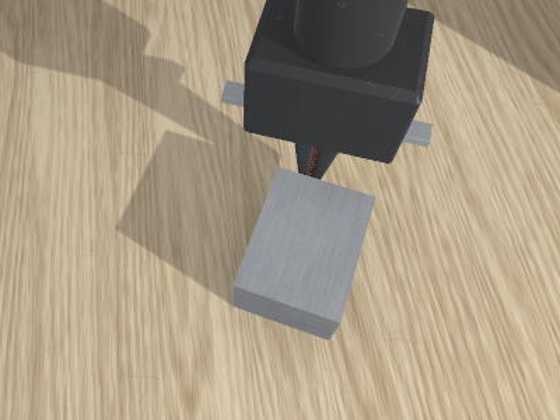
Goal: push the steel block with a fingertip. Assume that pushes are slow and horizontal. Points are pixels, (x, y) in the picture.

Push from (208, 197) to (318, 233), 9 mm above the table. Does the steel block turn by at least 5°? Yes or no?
Yes
